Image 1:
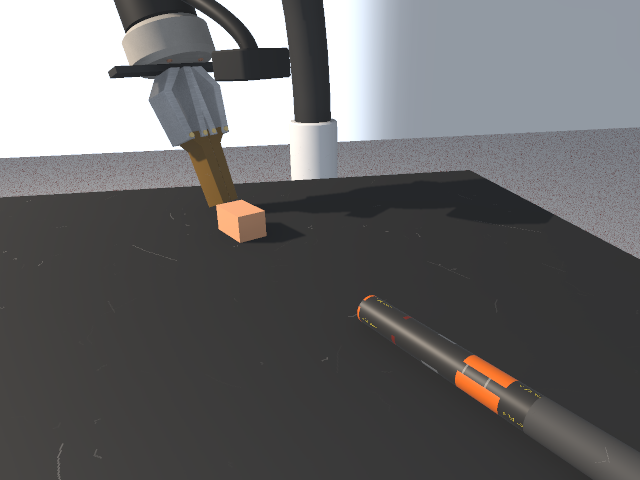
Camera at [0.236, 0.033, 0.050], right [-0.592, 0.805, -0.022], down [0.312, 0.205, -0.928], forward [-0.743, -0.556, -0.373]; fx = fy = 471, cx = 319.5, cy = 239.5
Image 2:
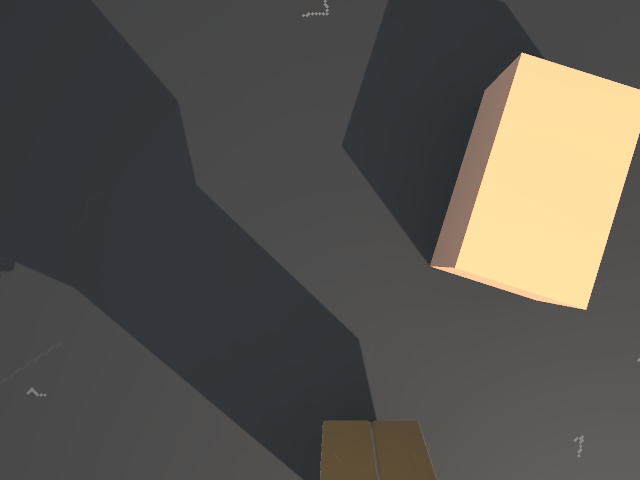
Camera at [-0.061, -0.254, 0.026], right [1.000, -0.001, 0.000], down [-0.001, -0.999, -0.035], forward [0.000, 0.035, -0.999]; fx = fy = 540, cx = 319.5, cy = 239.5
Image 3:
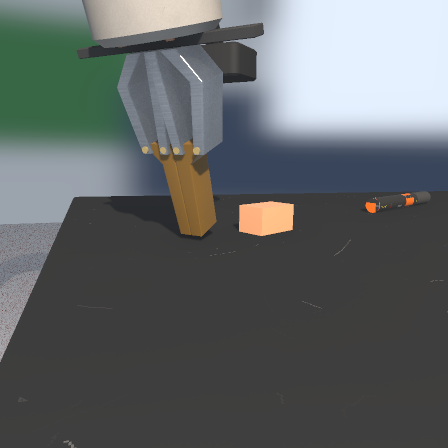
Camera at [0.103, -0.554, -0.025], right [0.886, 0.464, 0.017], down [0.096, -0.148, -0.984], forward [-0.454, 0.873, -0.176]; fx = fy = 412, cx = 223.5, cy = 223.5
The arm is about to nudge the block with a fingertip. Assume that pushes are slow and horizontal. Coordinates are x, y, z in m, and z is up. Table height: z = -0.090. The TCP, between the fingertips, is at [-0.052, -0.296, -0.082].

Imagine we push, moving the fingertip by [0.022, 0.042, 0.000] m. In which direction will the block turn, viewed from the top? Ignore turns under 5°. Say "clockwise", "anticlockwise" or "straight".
straight

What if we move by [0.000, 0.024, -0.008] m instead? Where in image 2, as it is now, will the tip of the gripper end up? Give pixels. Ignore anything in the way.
[365, 340]

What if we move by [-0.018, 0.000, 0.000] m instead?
[278, 469]

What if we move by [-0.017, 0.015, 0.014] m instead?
[275, 416]
